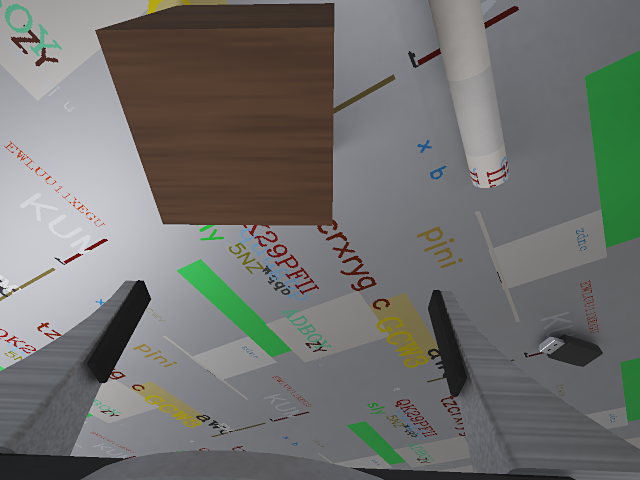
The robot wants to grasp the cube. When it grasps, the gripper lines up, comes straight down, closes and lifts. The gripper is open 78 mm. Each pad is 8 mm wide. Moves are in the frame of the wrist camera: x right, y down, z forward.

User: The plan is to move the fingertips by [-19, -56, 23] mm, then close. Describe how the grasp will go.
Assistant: It's held firmly, and lifts cleanly.

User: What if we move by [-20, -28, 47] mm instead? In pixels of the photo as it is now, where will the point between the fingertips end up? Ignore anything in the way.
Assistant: [248, 208]

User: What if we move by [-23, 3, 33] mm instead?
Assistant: [234, 288]

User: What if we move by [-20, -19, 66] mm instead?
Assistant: [257, 231]

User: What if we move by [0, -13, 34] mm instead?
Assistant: [296, 245]
